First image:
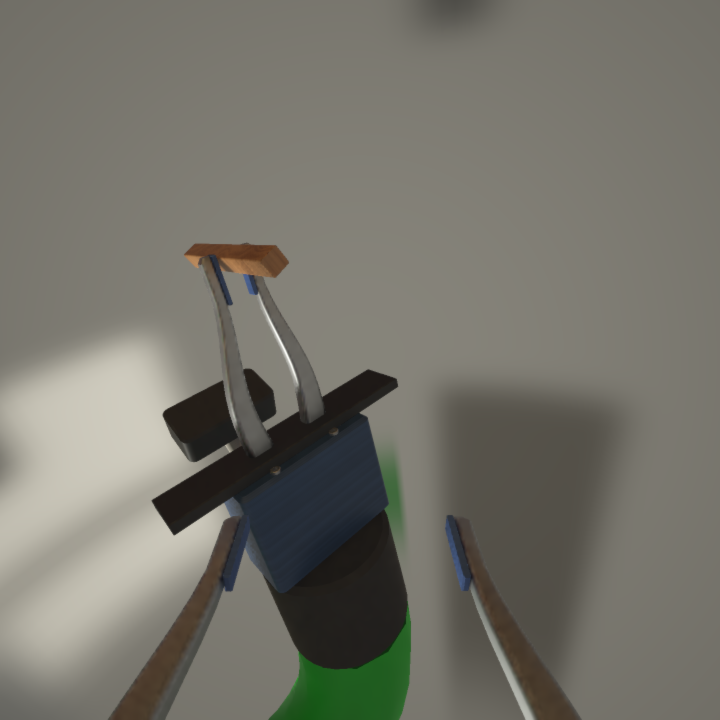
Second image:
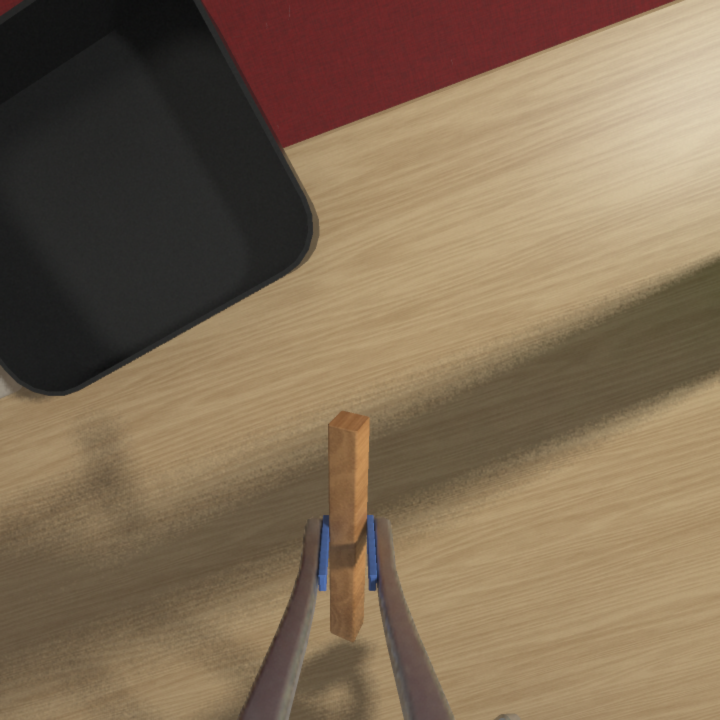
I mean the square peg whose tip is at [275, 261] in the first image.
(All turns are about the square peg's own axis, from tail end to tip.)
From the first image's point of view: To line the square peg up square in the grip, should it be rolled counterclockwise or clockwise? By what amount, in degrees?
Clockwise, 24.6 deg
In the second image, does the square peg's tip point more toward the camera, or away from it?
Away
